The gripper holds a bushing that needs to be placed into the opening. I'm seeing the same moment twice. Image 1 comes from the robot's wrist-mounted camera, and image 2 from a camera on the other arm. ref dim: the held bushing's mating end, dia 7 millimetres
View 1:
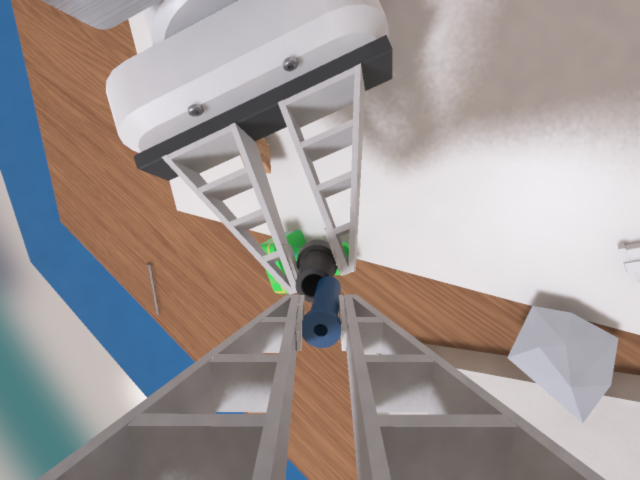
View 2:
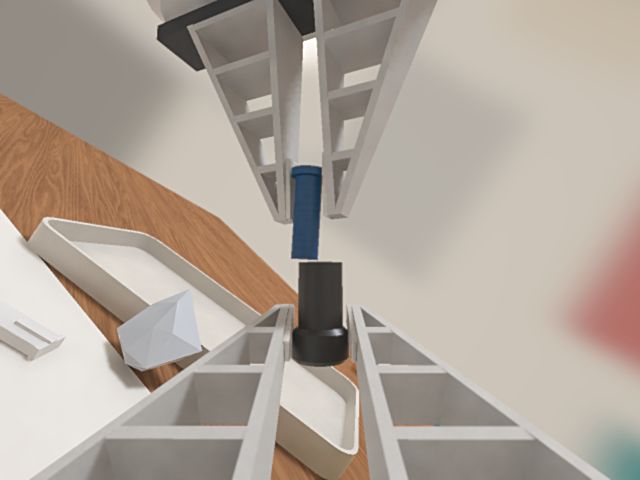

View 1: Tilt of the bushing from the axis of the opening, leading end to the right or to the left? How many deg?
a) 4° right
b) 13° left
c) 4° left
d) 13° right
a

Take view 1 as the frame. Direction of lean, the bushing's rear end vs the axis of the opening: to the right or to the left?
left

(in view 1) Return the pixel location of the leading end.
(329,287)

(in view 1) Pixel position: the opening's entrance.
(314,286)

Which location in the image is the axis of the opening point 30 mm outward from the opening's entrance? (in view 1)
(305,346)

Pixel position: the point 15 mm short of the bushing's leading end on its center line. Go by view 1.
(324,312)

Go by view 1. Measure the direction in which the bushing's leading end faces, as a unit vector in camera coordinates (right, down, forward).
[0.11, -0.30, 0.95]

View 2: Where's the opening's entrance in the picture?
(320,262)

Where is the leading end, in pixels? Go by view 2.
(304,259)

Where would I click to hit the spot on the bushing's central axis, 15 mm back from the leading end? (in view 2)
(307,201)

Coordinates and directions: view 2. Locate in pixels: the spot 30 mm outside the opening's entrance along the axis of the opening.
(320,147)

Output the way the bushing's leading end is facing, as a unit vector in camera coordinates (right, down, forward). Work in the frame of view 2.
[-0.06, 1.00, -0.06]

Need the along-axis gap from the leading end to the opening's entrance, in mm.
0.8

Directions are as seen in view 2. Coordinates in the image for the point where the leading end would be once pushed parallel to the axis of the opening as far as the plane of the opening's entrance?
(304,262)

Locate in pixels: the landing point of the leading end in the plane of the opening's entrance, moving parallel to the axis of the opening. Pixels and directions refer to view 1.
(329,285)
